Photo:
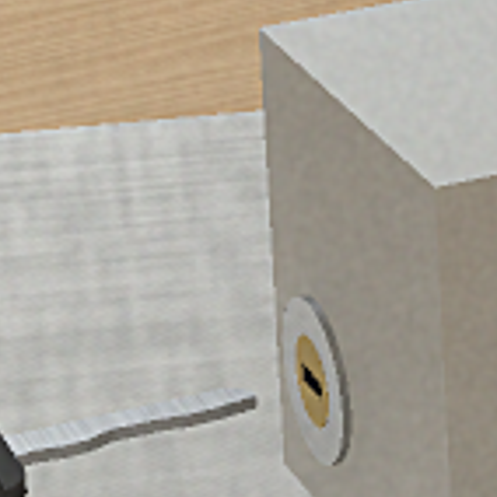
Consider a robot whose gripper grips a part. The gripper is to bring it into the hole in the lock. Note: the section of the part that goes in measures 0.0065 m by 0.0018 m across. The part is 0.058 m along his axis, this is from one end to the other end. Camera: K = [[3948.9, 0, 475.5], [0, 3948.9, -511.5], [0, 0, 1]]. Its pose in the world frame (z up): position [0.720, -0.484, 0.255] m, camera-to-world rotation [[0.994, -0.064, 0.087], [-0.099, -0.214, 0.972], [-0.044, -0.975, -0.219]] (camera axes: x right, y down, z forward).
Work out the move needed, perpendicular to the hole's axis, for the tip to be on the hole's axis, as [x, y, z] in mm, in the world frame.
[0.0, 0.0, 0.7]
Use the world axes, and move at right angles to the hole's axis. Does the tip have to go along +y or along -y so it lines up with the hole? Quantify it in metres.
0.000 m
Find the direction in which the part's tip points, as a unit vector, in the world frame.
[0.95, 0.30, 0.00]
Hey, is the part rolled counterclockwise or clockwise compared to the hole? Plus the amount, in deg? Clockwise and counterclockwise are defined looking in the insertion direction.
Can't tell exactly from this view: somewhere between 16° clockwise and 17° counterclockwise. A closer look or another angle would help.
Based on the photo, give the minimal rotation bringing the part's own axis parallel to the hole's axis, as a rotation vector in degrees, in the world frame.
[0, 0, 0]
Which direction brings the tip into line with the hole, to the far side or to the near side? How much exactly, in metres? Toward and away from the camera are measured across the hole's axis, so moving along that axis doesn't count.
0.000 m
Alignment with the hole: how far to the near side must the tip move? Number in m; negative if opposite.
0.000
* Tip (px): (254, 399)
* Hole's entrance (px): (312, 381)
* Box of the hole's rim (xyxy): [301, 361, 322, 401]
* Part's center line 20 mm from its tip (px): (110, 431)
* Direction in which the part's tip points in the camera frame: [0.92, -0.13, 0.37]
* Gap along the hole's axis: 0.008 m
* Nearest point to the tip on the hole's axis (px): (254, 394)
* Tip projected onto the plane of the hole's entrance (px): (312, 386)
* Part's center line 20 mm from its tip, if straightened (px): (110, 431)
